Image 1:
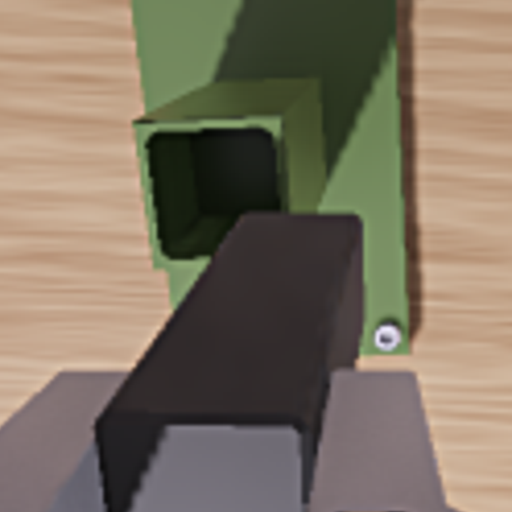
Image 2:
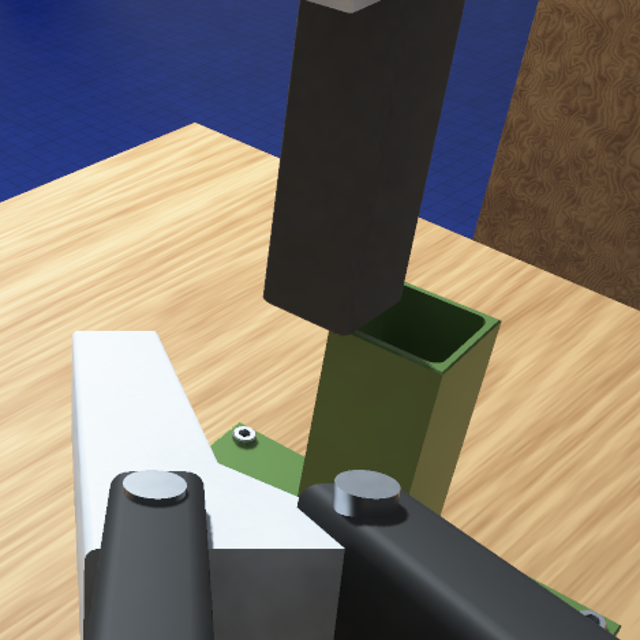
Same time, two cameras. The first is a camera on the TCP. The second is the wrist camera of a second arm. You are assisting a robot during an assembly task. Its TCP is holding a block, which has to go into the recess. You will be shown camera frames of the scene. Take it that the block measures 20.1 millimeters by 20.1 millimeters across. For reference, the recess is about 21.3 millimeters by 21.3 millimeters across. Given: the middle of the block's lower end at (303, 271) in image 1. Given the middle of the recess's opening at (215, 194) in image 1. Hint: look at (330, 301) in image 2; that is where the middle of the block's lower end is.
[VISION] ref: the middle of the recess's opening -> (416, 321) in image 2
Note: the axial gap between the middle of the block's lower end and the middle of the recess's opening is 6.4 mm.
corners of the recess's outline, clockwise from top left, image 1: (143, 131), (273, 125), (284, 255), (160, 260)
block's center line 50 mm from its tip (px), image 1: (258, 384)
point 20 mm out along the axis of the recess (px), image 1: (193, 219)
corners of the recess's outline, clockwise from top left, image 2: (341, 323), (395, 281), (490, 319), (439, 366)
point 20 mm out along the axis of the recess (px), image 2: (438, 234)
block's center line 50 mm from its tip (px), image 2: (374, 46)
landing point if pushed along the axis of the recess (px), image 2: (325, 328)
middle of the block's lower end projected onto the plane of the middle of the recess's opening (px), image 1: (307, 262)

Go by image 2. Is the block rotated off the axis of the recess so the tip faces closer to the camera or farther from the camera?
closer

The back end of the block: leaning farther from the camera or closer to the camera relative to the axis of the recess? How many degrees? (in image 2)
farther, 2 degrees

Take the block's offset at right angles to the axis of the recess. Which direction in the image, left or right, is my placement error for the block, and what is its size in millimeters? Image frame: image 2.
Left, 16.8 mm

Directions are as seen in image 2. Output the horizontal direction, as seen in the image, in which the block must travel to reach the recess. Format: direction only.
right

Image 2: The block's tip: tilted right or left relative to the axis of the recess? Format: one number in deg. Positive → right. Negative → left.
1

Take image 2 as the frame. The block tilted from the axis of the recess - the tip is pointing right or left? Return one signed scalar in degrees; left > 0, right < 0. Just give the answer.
-1

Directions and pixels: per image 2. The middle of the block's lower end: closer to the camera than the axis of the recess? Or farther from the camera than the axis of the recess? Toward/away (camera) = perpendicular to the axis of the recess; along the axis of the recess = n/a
closer

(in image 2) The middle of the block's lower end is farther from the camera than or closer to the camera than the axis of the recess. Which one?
closer

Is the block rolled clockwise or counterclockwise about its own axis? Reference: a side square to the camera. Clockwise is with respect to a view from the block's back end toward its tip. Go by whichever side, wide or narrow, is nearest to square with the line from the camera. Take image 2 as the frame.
clockwise

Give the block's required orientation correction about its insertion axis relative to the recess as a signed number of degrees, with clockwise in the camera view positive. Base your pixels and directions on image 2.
-3°

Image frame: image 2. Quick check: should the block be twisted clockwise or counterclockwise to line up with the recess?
counterclockwise

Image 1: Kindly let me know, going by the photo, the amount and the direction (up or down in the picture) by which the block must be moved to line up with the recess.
Up, 11.4 mm

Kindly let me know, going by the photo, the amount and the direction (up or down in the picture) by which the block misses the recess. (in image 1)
Down, 11.4 mm

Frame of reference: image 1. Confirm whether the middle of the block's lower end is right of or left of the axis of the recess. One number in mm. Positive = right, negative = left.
14.9

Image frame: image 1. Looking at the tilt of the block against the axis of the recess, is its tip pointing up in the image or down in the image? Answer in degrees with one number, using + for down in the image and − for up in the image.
-2

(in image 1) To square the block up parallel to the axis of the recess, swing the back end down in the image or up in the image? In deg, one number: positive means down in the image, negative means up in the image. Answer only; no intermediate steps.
-2
